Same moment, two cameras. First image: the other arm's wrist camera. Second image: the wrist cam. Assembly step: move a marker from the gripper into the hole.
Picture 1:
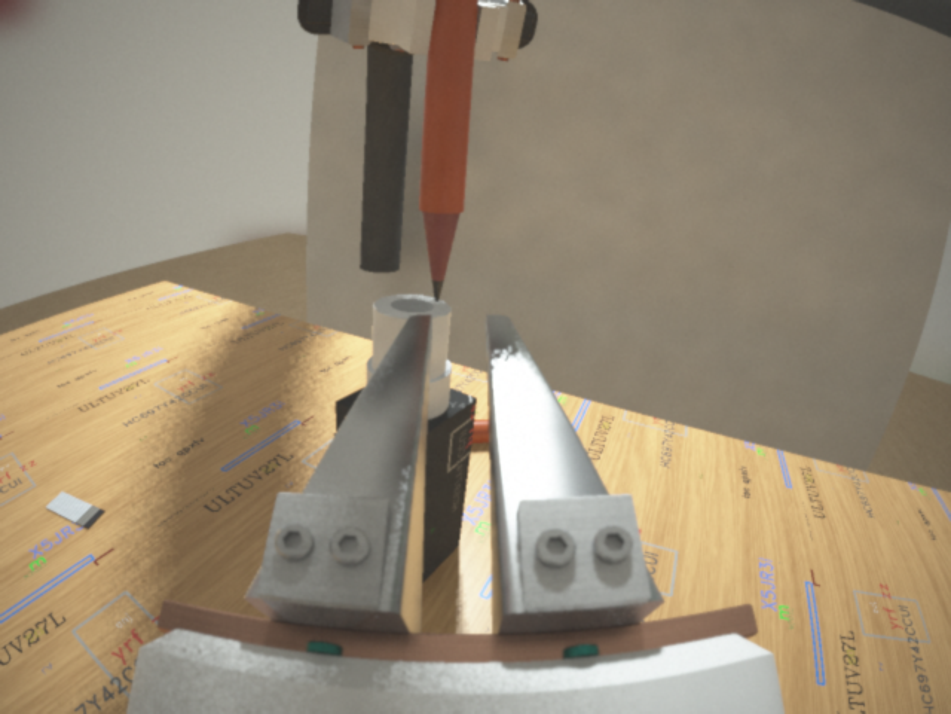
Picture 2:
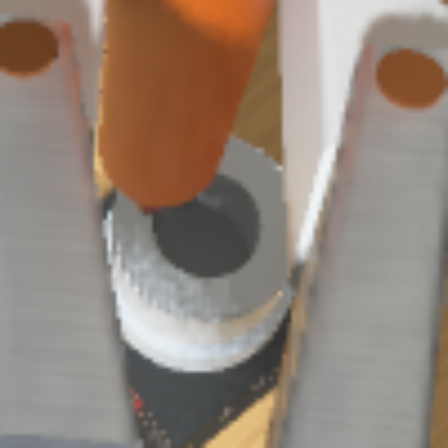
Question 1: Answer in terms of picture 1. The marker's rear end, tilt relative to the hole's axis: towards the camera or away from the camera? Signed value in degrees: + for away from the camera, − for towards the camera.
-2

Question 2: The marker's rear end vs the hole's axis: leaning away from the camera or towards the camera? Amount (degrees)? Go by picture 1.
towards, 2°

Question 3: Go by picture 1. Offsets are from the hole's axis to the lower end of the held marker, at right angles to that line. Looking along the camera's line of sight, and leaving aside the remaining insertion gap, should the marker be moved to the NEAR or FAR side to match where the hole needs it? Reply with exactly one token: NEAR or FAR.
NEAR

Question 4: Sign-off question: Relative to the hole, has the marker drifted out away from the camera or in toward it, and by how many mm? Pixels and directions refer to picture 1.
Out away from the camera, 1.3 mm

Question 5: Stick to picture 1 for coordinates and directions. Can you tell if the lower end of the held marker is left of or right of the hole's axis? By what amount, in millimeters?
right, 8.4 mm

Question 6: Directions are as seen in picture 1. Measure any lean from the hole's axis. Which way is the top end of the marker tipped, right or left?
It's tipped left.

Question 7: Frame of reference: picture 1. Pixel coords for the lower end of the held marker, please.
(436, 301)

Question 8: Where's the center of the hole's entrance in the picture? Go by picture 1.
(412, 305)

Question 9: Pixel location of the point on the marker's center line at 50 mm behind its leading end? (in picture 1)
(444, 155)

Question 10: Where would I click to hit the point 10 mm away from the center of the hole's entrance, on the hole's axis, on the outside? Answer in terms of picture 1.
(414, 277)

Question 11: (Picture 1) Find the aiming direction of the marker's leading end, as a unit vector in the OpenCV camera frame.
[-0.06, 0.91, 0.40]

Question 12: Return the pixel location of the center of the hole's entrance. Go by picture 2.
(206, 224)

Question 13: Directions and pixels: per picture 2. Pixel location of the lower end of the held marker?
(147, 211)

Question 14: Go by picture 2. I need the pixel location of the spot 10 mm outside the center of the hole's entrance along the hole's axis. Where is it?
(210, 207)

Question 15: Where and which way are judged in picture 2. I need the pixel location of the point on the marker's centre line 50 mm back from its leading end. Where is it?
(169, 97)

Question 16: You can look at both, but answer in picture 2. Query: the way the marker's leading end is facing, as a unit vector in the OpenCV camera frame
[0.01, 0.41, 0.91]

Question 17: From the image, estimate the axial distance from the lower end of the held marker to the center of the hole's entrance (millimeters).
1.8 mm

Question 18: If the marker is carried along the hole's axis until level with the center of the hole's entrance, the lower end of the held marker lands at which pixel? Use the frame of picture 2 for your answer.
(147, 214)

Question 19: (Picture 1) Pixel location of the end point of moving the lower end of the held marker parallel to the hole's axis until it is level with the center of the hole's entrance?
(436, 305)
